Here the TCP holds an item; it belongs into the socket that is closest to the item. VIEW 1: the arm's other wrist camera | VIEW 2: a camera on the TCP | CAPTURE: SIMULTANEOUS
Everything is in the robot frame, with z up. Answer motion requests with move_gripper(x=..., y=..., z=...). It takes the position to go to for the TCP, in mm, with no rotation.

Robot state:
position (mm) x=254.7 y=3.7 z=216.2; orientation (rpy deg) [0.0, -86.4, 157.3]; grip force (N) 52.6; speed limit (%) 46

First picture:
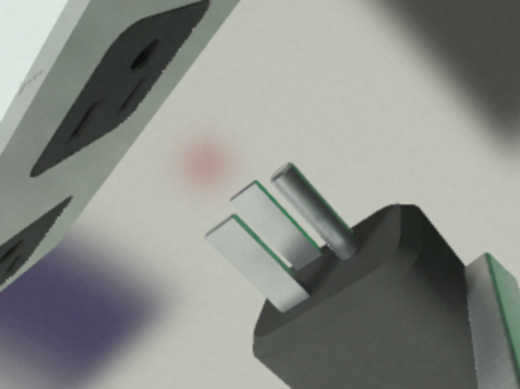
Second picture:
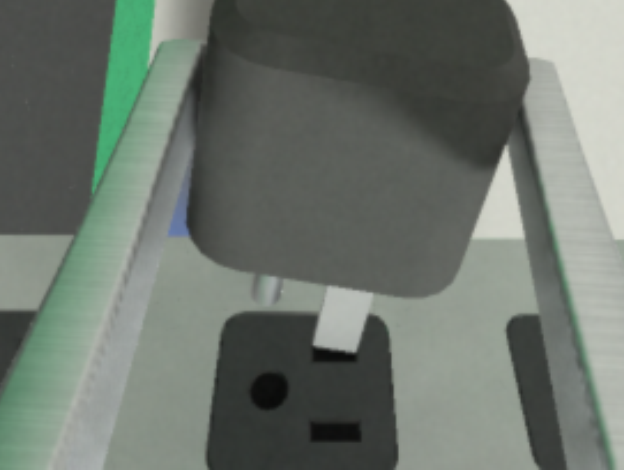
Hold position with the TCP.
move_gripper(x=254.7, y=3.7, z=216.2)
